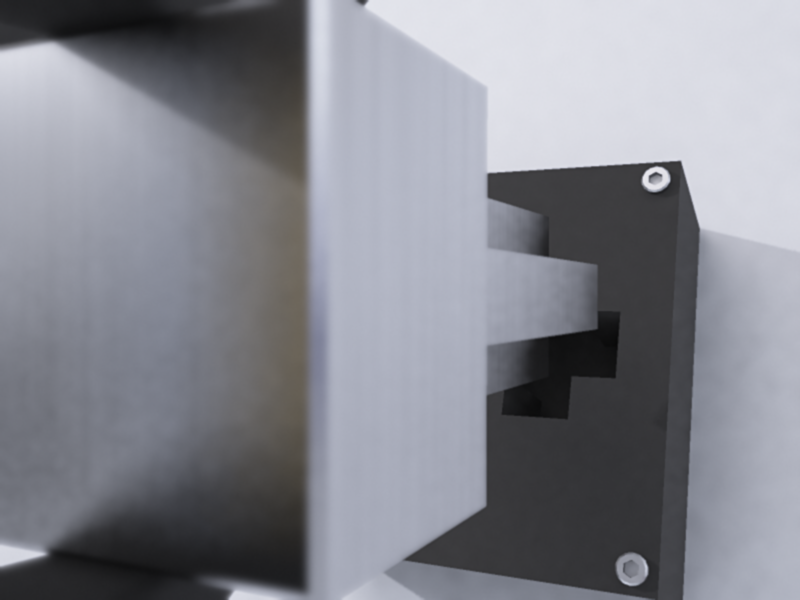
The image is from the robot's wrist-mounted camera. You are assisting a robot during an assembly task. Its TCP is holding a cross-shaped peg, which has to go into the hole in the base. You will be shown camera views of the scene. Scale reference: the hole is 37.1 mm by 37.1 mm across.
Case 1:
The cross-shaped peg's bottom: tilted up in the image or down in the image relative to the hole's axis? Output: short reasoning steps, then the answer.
Bottom at (518, 296)
50 mm back along its center line: (422, 296)
If it were straight, that would be at (430, 200)
The difference has a component of 87.1 px down in the image
At about 5.58 px/mm, that's 87.1 / 5.58 = 15.6 mm
Its upper end leans asin(15.6 / 50) = 18° that way, so its bottom points up in the image
Answer: up

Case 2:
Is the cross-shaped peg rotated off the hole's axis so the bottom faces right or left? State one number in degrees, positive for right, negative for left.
3

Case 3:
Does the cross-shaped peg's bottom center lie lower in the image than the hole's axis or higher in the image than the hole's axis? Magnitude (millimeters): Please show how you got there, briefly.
Bottom at (518, 296), hole at (541, 342)
Gap along the axis ≈ 27.6 mm
Pushed straight in, it lands at (551, 332)
Its miss has a component of 8.4 px up in the image
Scale that way ≈ 3.9 px/mm
Offset = 8.4 / 3.9 = 2.2 mm
Answer: higher, 2.2 mm

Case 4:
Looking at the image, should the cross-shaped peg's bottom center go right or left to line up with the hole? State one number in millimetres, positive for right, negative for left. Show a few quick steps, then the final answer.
Bottom at (518, 296), hole at (541, 342)
Gap along the axis ≈ 27.6 mm
Pushed straight in, it lands at (551, 332)
Its miss has a component of 10.9 px right
Scale that way ≈ 4.03 px/mm
Offset = 10.9 / 4.03 = 2.7 mm
Answer: -2.7

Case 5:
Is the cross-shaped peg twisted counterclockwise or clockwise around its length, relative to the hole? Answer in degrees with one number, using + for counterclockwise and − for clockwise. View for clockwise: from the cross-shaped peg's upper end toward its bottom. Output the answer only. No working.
0

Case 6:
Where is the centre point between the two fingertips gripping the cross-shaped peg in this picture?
(250, 296)

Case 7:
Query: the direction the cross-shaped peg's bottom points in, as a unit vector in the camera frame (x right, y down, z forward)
[0.44, 0.00, 0.90]
